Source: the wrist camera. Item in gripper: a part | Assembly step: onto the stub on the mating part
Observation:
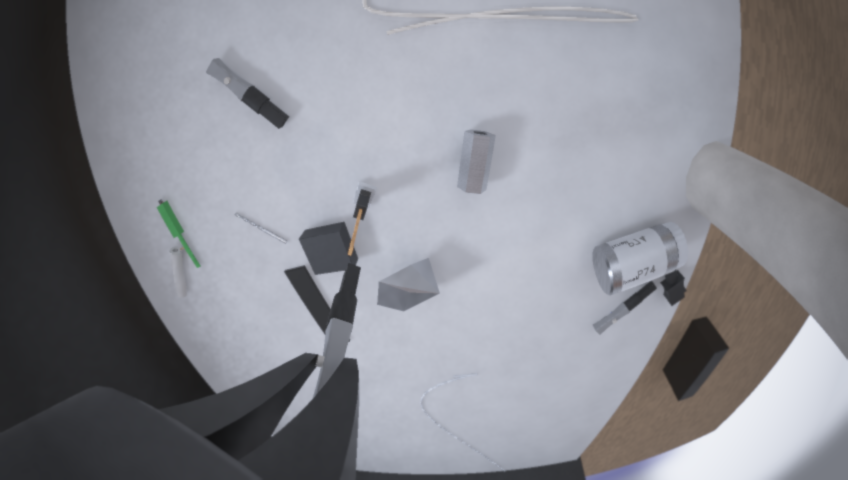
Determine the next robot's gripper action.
Tilt the part's tail end 5° toward the viewer, pivoting on its leading end. Turn it 6° anticlockwise, as seen from its tail end. Move the part 3.4 mm to the left and 4.6 mm toward the viewer. Then guide it straight on.

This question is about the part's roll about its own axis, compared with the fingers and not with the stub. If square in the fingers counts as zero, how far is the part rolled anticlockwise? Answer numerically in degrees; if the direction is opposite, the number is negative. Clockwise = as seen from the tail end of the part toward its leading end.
-26
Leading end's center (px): (352, 271)
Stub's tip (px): (350, 251)
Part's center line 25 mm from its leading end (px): (344, 302)
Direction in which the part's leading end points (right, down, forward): [-0.02, -0.60, 0.80]
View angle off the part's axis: 44°
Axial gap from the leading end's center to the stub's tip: 12.4 mm
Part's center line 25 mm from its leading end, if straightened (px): (346, 300)
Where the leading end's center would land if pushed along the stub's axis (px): (354, 258)
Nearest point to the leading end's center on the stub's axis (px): (347, 263)
